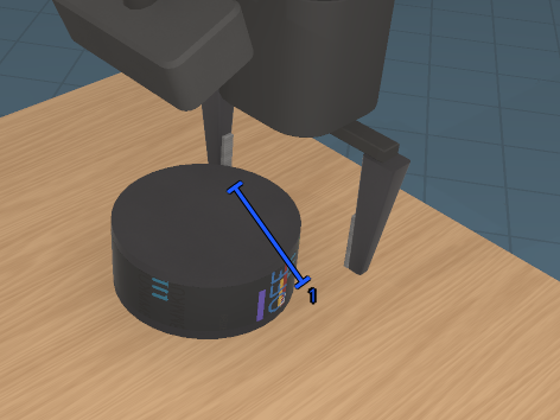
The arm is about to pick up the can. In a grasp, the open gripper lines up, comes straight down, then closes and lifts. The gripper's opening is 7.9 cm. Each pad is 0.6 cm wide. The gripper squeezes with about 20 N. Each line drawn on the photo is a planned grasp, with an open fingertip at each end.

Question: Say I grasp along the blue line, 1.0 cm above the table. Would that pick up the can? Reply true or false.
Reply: false
